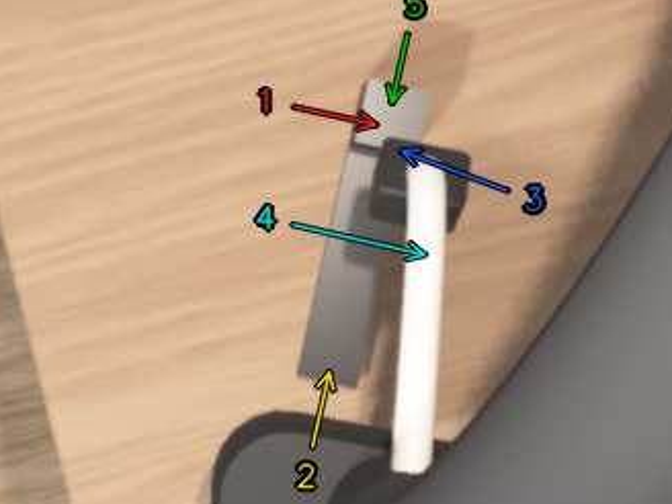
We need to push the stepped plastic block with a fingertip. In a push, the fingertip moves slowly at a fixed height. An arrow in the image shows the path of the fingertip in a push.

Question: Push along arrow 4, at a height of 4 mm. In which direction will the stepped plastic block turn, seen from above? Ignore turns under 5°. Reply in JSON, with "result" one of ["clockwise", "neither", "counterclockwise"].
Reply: {"result": "counterclockwise"}
